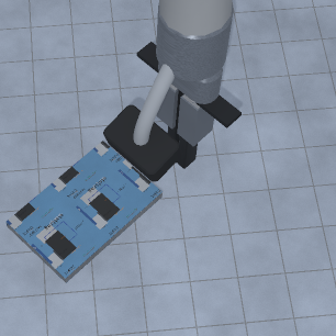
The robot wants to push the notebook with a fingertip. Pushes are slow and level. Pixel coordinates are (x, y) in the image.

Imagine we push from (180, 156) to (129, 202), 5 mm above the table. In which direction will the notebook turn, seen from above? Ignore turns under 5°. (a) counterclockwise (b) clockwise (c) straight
b
